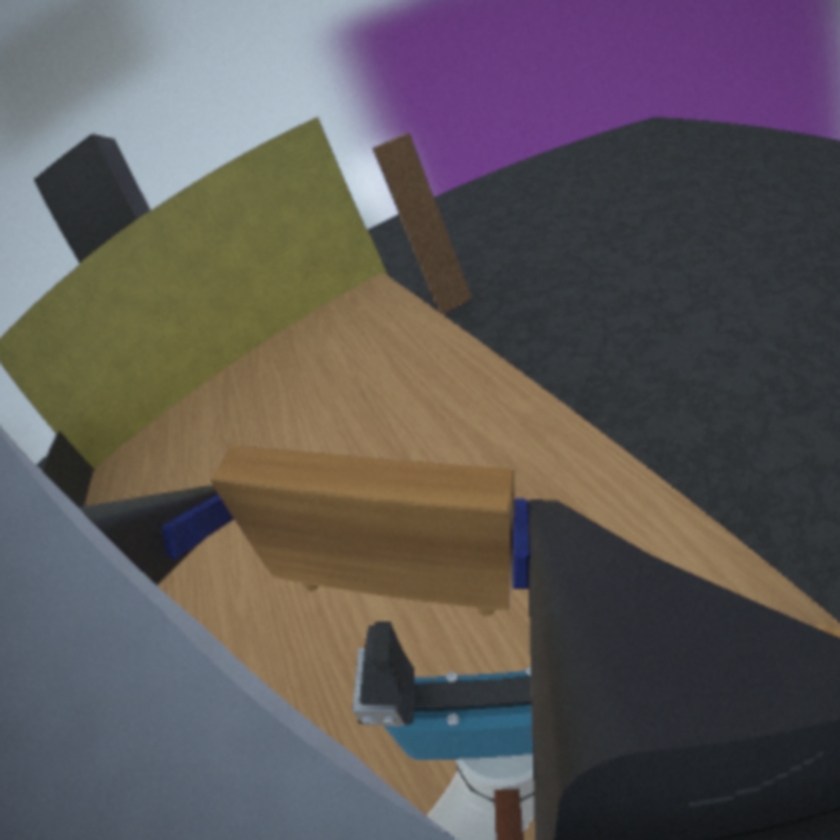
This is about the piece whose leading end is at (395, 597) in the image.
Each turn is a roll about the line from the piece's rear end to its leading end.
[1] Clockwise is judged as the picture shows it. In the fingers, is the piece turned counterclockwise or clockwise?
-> clockwise
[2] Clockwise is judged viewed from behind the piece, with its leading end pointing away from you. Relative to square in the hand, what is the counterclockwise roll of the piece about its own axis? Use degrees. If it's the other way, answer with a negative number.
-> -4
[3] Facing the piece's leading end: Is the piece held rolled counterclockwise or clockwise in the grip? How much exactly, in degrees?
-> counterclockwise, 4°
